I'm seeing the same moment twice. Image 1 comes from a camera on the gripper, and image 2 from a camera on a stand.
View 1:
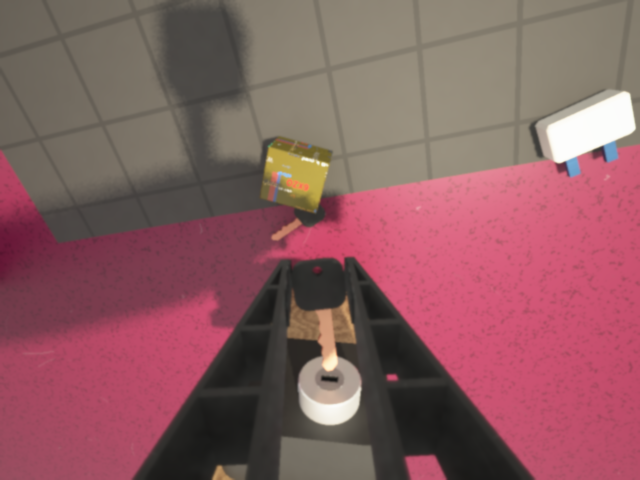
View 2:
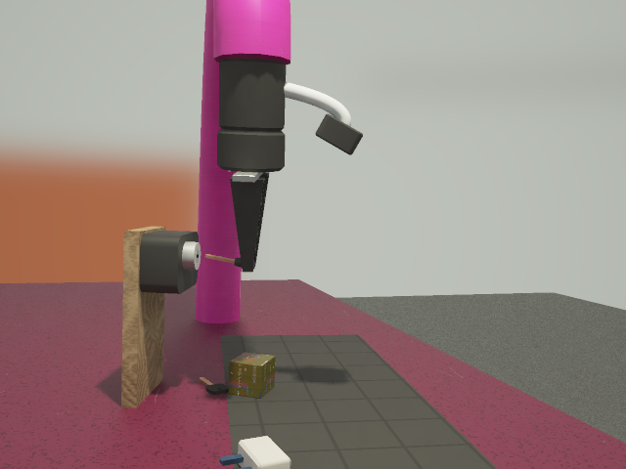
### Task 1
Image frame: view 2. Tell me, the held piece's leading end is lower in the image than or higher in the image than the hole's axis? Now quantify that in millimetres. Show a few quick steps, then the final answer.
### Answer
Tip at [205, 255], hole at [197, 256]
Gap along the axis ≈ 7.8 mm
Pushed straight in, it lands at [197, 255]
Its miss has a component of 1.1 px toward the top of the picture
Scale that way ≈ 1.01 px/mm
Offset = 1.1 / 1.01 = 1.1 mm
=> 1.1 mm higher
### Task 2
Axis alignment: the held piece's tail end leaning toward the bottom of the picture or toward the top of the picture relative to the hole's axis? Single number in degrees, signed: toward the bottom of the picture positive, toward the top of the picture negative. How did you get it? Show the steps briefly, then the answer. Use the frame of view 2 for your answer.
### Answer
Tip at [205, 255]
50 mm back along its center line: [254, 265]
If it were straight, that would be at [255, 257]
The difference has a component of 7.8 px toward the bottom of the picture
At about 1.01 px/mm, that's 7.8 / 1.01 = 7.7 mm
Its tail end leans asin(7.7 / 50) = 9° that way, so its tip points toward the top of the picture
=> 9
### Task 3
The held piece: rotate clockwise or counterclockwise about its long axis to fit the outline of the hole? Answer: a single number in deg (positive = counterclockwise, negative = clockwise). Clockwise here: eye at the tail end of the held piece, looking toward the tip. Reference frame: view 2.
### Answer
-8
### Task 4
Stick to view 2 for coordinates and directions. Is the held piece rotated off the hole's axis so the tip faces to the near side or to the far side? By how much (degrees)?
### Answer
9° to the near side
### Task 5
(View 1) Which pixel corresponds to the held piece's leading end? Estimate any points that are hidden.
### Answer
[329, 368]
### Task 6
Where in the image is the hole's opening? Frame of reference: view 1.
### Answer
[329, 378]
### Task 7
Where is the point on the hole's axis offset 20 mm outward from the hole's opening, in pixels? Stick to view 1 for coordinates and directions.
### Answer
[330, 345]
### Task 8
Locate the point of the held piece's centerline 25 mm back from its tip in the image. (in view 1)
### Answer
[323, 317]
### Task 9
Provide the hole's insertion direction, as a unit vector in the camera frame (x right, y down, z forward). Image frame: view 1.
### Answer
[-0.01, 0.88, 0.47]
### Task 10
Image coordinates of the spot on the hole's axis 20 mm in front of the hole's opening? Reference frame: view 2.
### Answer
[217, 257]
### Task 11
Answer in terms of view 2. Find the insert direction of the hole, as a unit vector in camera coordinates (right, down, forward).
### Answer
[-1.00, -0.04, 0.04]
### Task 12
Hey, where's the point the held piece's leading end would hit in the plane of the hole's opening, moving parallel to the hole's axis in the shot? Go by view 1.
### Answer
[329, 380]
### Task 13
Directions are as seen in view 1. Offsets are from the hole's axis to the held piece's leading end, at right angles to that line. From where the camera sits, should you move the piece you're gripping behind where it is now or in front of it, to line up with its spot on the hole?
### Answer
Behind
